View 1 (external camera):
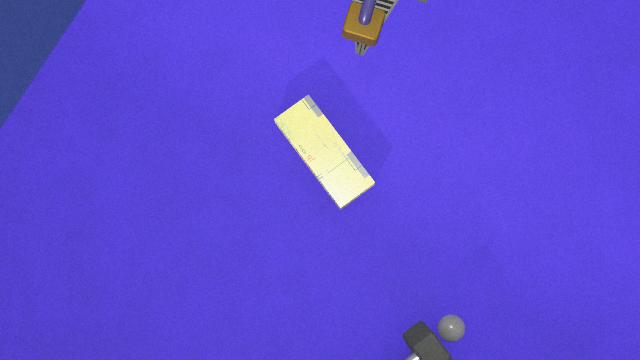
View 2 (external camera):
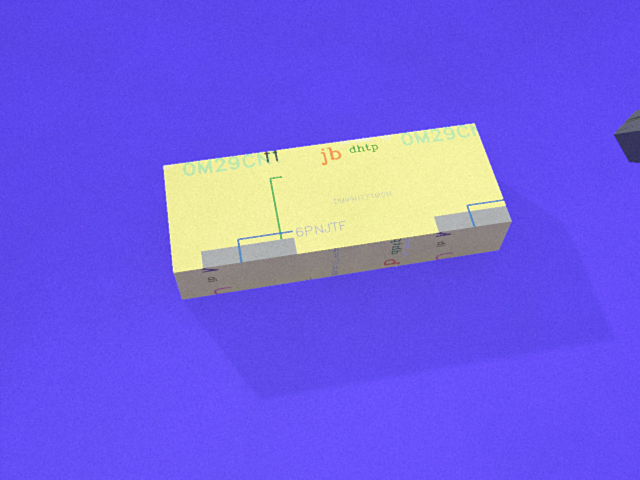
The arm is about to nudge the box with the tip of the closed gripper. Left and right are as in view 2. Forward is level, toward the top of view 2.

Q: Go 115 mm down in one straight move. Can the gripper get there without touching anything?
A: Yes
